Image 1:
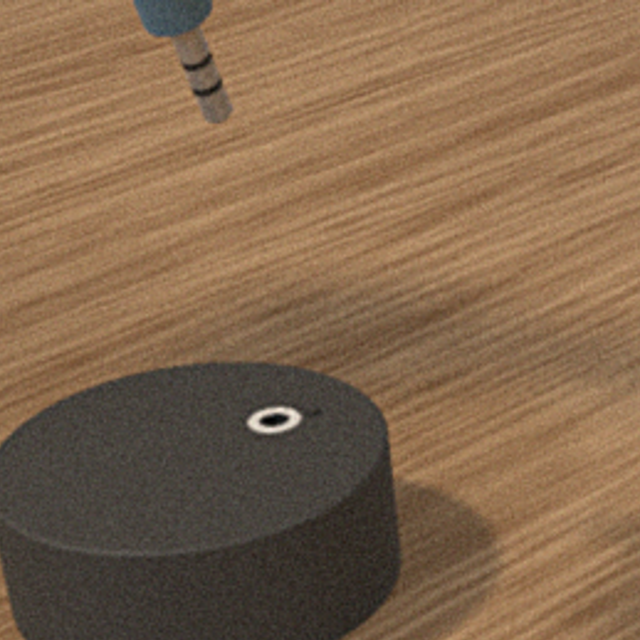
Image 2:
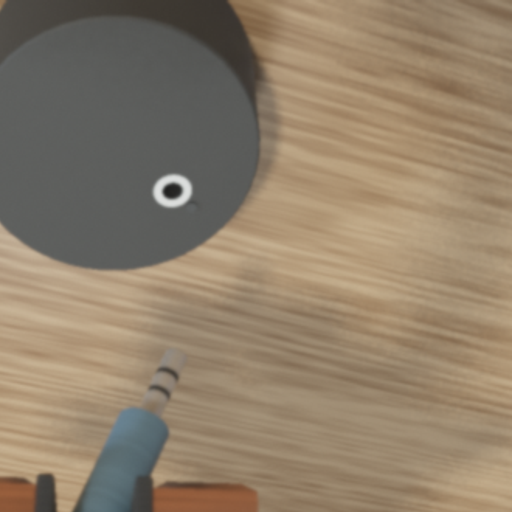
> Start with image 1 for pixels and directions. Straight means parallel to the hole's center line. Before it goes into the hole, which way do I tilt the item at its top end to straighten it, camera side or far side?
Far side

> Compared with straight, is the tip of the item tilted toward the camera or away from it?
The tip is tilted 18° away from the camera.

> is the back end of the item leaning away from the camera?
no

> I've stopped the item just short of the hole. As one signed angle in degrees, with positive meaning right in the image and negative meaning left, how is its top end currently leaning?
-12°

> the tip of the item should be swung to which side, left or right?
left

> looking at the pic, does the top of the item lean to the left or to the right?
left

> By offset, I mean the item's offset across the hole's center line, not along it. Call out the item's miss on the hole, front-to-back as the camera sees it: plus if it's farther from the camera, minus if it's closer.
+1.2 mm

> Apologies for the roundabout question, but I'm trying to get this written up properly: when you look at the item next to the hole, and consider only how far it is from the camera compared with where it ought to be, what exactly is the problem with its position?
It's too far from the camera

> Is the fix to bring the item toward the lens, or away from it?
Toward the lens, 1.2 mm.

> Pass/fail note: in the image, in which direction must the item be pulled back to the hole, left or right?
Right
